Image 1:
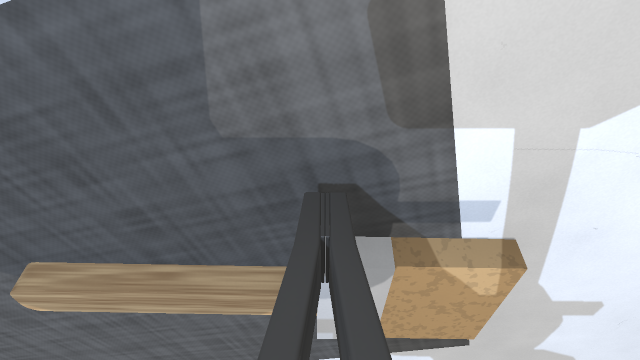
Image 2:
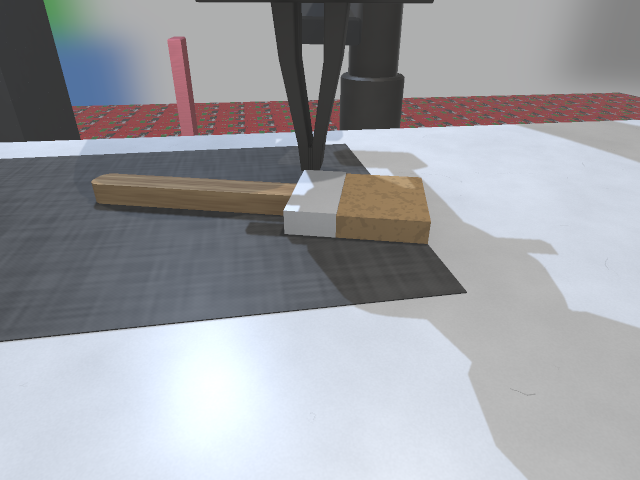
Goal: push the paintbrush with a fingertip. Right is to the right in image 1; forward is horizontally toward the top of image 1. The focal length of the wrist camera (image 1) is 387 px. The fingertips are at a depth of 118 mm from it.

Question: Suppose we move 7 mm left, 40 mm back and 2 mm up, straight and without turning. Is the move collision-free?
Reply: No.

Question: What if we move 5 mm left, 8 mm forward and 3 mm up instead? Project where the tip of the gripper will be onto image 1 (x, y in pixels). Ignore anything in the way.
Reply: [308, 207]

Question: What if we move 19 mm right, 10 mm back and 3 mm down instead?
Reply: [381, 230]

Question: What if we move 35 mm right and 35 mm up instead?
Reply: [470, 336]

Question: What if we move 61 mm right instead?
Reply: [528, 220]
